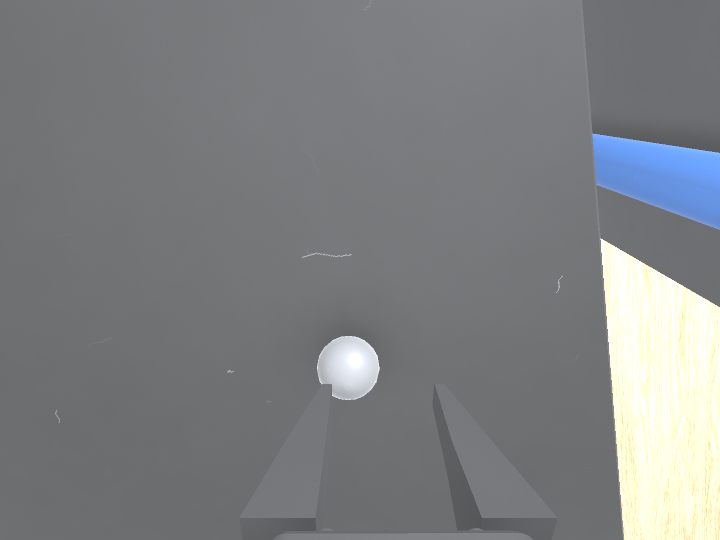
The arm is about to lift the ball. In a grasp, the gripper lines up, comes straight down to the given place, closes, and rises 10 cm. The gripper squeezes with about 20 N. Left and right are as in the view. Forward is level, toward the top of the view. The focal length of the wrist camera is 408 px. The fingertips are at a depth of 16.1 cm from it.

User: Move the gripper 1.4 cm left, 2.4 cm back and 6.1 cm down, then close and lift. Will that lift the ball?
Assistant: No.

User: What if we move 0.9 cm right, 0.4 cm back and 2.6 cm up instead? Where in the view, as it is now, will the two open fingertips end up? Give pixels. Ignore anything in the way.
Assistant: [355, 455] and [472, 455]

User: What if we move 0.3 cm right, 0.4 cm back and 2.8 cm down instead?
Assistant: [342, 360] and [429, 360]
